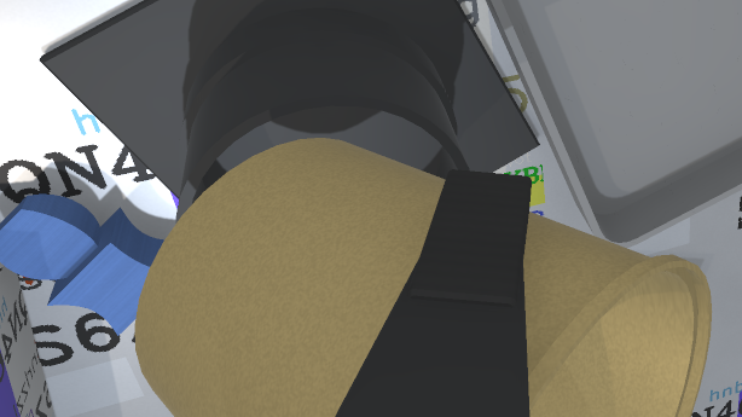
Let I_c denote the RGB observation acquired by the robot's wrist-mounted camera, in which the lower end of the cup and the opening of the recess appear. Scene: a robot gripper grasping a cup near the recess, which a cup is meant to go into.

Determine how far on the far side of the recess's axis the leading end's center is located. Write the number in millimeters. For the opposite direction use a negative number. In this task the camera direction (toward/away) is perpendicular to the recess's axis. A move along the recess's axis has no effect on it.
-7.6

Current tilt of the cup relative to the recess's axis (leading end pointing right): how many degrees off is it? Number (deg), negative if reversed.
-34.4

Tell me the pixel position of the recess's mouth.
(335, 222)

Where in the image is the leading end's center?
(284, 275)

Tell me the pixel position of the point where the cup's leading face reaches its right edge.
(395, 215)

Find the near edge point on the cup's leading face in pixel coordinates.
(268, 149)

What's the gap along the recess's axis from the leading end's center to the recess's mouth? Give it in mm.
24.9 mm

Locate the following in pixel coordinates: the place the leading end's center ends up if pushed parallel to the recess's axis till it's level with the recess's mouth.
(282, 199)
